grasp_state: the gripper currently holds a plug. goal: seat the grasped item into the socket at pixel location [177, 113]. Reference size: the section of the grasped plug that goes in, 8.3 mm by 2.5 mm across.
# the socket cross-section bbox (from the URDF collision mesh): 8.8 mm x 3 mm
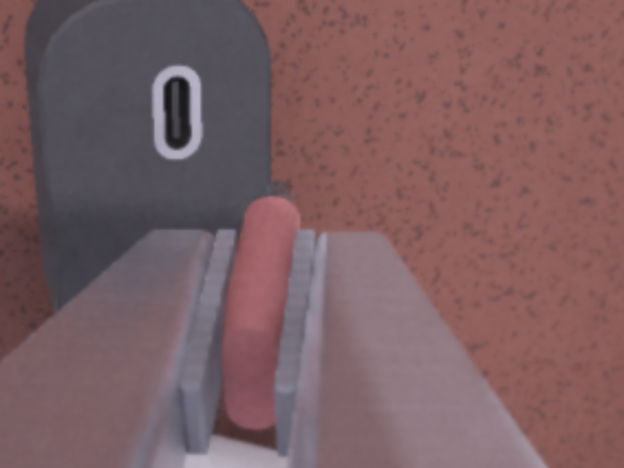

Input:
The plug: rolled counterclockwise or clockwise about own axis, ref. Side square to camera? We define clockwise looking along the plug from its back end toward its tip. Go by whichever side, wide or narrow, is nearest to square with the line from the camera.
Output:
Counterclockwise

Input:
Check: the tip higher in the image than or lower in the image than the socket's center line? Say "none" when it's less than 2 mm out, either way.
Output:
Lower

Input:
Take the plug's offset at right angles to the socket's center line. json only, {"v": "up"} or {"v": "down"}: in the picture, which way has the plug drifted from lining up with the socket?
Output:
{"v": "down"}

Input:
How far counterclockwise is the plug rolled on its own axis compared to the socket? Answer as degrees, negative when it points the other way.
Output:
2

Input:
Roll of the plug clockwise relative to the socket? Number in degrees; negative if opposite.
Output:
-2

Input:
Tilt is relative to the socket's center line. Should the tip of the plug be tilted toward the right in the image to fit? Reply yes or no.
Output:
no
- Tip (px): [280, 214]
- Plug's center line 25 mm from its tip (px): [256, 351]
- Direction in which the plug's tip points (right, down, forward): [0.01, -0.39, 0.92]
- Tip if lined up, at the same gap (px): [209, 167]
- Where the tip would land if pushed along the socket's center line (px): [242, 158]
